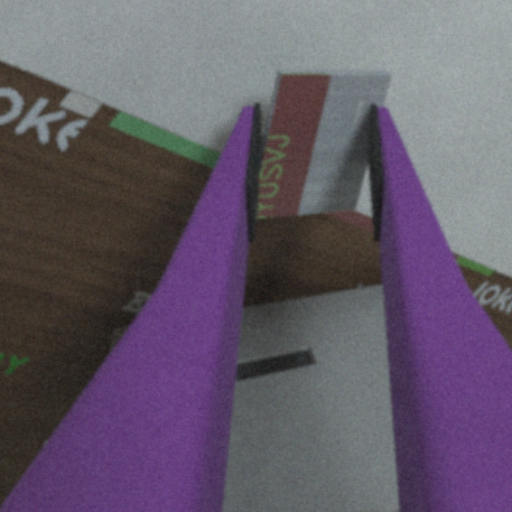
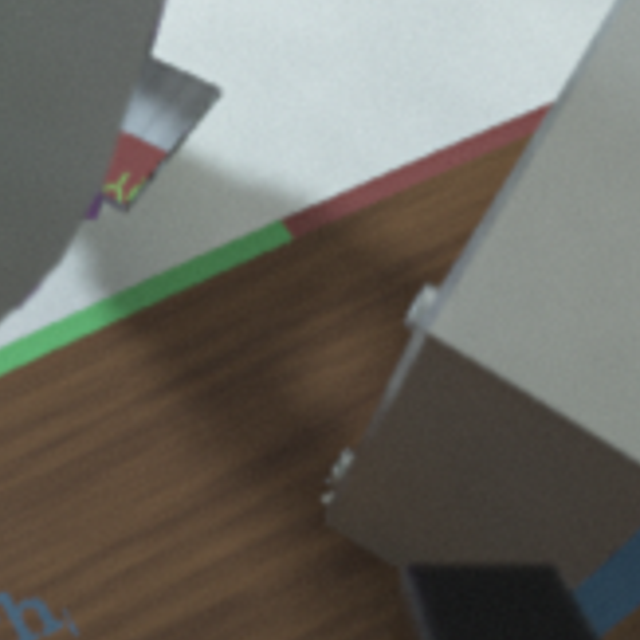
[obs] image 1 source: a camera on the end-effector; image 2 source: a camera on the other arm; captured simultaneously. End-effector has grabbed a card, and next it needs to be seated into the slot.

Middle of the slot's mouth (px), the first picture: x=259, y=366
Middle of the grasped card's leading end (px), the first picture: x=302, y=211
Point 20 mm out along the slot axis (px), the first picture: x=279, y=302
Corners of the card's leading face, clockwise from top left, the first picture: x=246, y=213, x=351, y=204, x=355, y=210, x=249, y=219
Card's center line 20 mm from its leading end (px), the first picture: x=323, y=126
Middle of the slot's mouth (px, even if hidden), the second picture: x=450, y=297
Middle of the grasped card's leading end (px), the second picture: x=175, y=149
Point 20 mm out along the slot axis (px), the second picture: x=316, y=219
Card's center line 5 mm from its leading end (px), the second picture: x=144, y=134
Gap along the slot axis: 41.8 mm
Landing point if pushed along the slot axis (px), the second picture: x=447, y=304
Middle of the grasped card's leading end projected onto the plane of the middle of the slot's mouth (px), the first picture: x=259, y=351

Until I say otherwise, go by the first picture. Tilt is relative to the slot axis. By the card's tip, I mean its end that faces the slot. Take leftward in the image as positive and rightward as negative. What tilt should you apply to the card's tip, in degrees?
3°

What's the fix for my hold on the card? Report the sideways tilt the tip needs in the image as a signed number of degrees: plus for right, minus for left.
-3°

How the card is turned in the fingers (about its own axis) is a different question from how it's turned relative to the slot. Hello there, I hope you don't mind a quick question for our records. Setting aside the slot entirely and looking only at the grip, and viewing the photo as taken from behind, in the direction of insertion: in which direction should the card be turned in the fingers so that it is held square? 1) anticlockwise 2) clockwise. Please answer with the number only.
2

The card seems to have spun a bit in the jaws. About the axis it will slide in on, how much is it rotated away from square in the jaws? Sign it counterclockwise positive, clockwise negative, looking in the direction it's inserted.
24°

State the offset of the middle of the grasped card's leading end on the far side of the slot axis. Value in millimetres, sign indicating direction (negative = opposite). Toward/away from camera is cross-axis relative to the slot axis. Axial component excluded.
3.7

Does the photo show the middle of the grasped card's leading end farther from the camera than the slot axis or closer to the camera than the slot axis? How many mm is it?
3.7 mm farther

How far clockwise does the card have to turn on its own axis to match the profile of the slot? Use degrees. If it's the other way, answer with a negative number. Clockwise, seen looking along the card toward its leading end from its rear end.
0

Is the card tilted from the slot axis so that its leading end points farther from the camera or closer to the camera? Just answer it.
Closer

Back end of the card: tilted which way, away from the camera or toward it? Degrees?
Away from the camera, 7°

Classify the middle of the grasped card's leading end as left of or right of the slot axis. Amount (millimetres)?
1.0 mm left

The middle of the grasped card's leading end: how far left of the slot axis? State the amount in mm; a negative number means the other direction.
1.0
